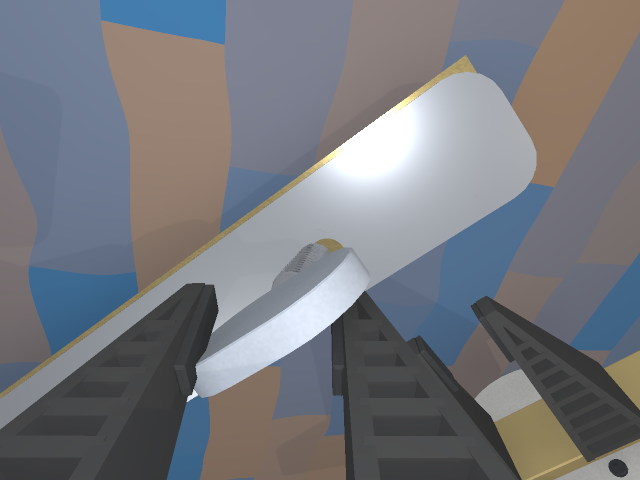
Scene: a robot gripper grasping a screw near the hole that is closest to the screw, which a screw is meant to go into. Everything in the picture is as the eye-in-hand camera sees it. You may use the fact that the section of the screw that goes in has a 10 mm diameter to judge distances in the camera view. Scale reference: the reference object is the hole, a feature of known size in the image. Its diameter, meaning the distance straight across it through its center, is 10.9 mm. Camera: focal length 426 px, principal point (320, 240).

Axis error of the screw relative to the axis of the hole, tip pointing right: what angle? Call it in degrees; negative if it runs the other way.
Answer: 5

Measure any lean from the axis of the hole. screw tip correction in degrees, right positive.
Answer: -5

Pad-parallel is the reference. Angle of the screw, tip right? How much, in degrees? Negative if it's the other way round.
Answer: 11

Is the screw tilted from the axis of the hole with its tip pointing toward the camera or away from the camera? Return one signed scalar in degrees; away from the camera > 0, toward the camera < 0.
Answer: -2

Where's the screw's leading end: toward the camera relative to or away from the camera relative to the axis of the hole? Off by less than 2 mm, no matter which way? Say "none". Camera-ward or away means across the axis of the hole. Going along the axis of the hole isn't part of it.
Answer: none

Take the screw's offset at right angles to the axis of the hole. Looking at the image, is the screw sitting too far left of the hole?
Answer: Yes

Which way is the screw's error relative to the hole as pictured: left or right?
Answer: Left
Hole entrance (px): (327, 256)
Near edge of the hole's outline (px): (333, 239)
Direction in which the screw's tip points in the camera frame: [0.20, -0.25, 0.95]
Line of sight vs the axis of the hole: 17°
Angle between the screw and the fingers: 20°
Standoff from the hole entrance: 9.3 mm
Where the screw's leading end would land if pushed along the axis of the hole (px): (319, 250)
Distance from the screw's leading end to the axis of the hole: 2.9 mm
